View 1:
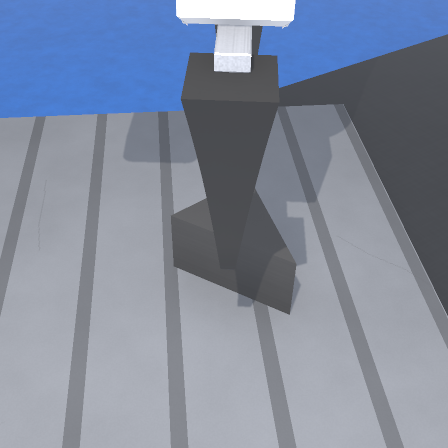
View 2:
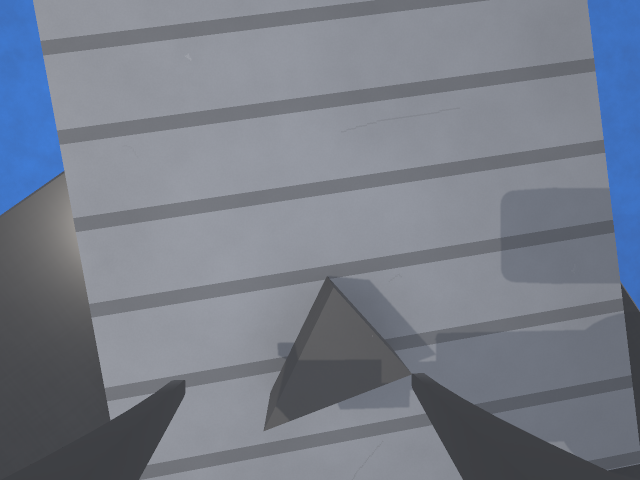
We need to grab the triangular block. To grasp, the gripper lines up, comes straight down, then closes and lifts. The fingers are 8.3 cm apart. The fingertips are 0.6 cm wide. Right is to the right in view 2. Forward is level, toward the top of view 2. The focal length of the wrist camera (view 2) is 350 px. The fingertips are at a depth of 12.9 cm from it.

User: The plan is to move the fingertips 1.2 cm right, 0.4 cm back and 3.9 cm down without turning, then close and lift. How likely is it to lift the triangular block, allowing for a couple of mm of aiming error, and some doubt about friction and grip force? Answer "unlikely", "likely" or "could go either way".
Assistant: could go either way
